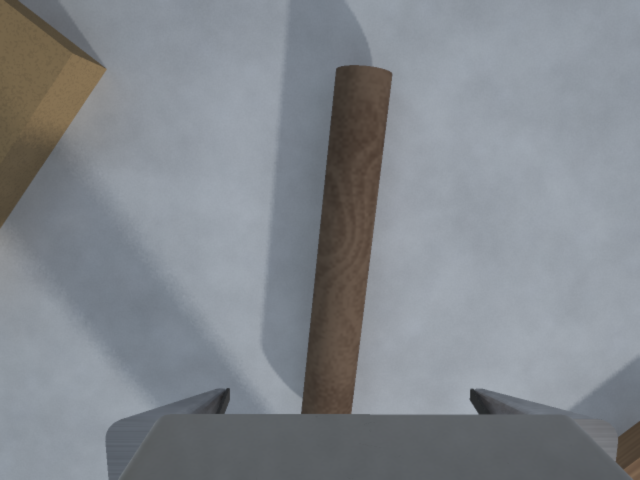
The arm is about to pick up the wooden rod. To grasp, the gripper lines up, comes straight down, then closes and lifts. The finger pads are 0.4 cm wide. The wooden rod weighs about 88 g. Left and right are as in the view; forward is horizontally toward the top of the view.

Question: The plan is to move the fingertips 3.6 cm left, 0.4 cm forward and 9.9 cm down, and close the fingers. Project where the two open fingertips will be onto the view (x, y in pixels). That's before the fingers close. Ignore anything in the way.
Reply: [201, 300] and [349, 300]

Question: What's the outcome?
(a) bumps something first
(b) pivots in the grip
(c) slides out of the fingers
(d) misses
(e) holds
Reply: a

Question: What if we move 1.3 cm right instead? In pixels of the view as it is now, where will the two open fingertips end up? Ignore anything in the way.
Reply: [266, 393] and [505, 394]

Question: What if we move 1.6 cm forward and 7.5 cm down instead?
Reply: [258, 290] and [423, 290]

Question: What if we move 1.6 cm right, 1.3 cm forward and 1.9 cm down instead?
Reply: [280, 336] and [497, 336]

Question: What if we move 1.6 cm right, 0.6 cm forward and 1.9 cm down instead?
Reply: [280, 356] and [496, 356]

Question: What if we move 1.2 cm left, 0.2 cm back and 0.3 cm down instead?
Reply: [196, 395] and [432, 395]

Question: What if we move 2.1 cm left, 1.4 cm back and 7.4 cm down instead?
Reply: [219, 347] and [381, 348]

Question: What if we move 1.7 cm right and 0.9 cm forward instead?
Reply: [278, 370] and [520, 370]
